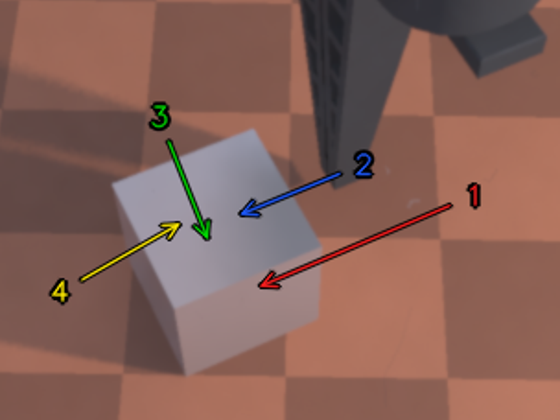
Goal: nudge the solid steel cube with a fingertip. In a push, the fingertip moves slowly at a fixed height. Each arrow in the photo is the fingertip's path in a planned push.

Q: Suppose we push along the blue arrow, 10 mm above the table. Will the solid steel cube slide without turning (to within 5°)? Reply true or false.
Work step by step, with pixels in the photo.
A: The push goes from [339, 173] to [242, 213].
In the photo, it goes mostly left.
The center of mass is at [219, 254]. Projected to the push's height, it's at [221, 274].
The push's line passes above the center of mass.
Pushing left, above the center of mass, turns it counterclockwise.
Answer: false
